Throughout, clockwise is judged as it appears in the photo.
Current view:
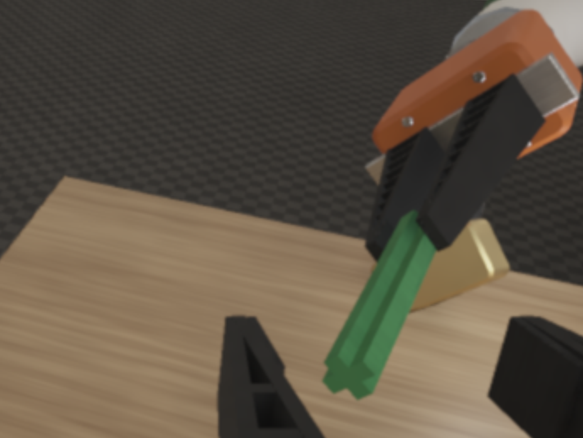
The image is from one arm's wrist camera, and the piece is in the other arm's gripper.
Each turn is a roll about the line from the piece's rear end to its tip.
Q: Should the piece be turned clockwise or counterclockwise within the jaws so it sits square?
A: clockwise
